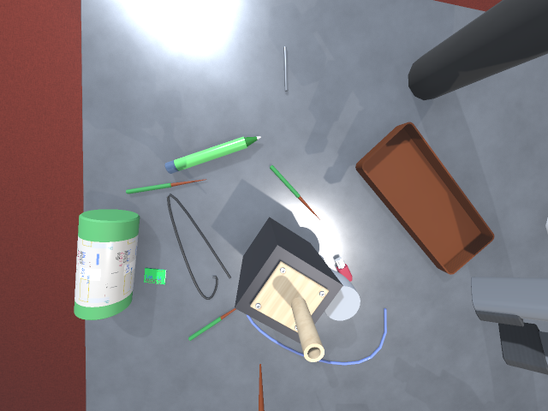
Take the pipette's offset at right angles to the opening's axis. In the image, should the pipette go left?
No

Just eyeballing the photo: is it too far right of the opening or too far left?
It's too far left.

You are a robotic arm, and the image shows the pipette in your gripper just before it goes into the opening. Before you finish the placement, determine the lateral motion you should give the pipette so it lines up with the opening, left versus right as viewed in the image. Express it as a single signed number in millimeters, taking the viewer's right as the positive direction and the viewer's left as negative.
+37.0 mm

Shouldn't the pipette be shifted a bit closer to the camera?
No
